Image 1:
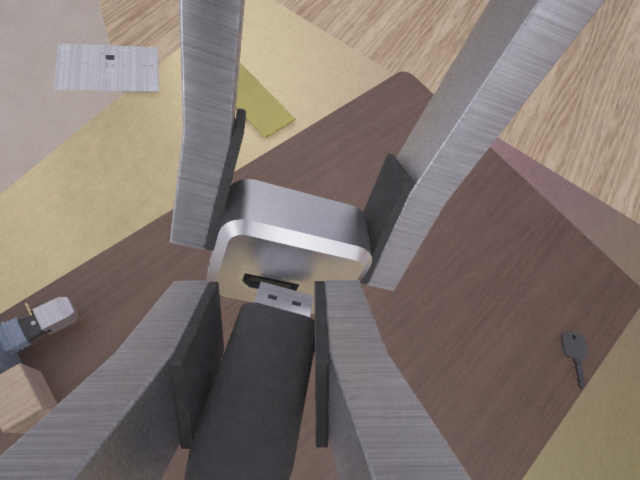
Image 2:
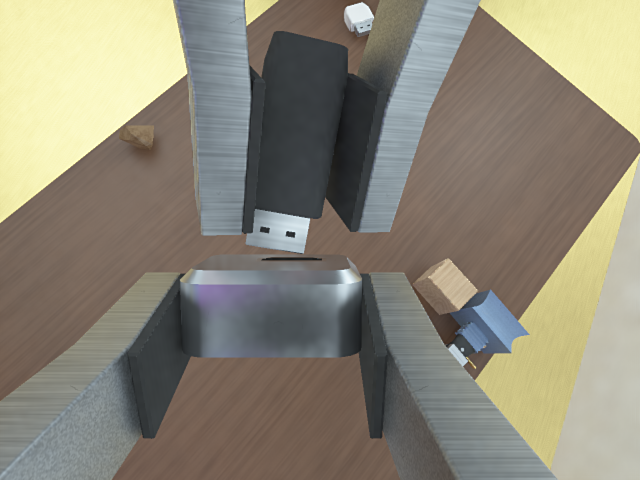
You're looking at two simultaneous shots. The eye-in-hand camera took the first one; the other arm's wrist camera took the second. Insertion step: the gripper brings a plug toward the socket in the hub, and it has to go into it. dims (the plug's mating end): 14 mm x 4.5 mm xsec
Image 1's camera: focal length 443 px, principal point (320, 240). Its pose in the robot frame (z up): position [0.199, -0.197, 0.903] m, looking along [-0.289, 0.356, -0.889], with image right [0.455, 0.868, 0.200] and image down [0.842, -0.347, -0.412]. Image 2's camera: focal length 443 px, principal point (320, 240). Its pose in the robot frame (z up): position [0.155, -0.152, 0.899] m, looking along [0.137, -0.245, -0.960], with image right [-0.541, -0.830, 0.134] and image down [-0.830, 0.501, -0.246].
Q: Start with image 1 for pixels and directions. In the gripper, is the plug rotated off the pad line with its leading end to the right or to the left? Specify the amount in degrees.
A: right, 9°

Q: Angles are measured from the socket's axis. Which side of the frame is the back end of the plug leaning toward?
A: Left

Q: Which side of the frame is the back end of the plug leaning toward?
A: Left

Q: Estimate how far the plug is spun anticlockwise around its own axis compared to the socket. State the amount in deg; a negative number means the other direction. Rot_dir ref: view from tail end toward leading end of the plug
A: +7

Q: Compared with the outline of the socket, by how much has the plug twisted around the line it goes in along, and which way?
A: Anticlockwise, 7°.

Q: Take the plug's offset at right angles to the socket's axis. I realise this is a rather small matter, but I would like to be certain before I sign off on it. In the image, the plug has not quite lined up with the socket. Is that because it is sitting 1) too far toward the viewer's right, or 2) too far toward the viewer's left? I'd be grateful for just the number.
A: 1

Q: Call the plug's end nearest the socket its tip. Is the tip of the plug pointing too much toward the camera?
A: No

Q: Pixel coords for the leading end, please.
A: (286, 293)

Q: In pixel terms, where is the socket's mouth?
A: (270, 284)

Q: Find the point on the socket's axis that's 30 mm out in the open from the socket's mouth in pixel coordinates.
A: (262, 393)

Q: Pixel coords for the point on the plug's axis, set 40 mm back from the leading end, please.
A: (244, 447)

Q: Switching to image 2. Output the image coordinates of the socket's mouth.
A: (291, 259)

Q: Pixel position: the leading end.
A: (274, 248)

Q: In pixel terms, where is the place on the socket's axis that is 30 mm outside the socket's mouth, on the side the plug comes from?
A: (291, 135)

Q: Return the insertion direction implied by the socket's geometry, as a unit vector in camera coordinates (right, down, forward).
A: [0.00, 0.99, 0.10]

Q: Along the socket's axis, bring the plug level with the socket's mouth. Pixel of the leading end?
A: (274, 259)

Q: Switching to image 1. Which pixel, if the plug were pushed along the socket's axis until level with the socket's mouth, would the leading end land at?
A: (286, 284)
